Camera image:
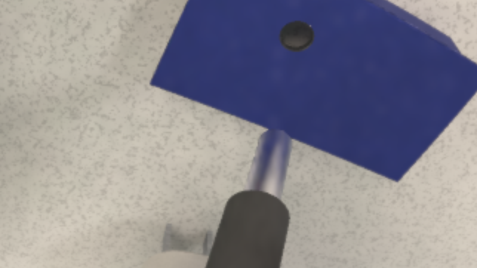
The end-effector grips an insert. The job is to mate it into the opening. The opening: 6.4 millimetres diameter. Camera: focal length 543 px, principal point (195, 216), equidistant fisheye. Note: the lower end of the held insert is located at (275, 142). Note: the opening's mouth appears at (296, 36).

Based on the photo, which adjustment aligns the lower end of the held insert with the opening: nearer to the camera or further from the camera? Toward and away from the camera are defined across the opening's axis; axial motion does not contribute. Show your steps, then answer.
Tip at (275, 142), opening at (296, 36)
Gap along the axis ≈ 25.1 mm
Pushed straight in, it lands at (266, 63)
Its miss has a component of 21.7 px further from the camera
Scale that way ≈ 4.38 px/mm
Offset = 21.7 / 4.38 = 5.0 mm
Final answer: Nearer
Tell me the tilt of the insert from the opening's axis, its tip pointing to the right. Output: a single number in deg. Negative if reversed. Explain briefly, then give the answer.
Tip at (275, 142)
20 mm back along its center line: (253, 230)
If it were straight, that would be at (285, 234)
The difference has a component of 31.4 px to the left
At about 7.25 px/mm, that's 31.4 / 7.25 = 4.3 mm
Its tail end leans asin(4.3 / 20) = 12° that way, so its tip points to the right
Final answer: +12
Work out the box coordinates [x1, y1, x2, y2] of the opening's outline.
[280, 21, 313, 50]
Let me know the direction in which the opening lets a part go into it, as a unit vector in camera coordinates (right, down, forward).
[0.04, -0.73, 0.68]
